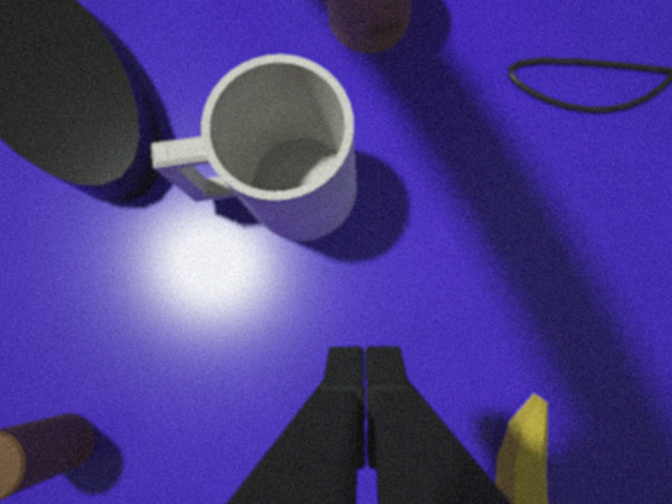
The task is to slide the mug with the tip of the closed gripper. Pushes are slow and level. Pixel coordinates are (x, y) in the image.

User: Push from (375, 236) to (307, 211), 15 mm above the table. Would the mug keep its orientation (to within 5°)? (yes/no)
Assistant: no
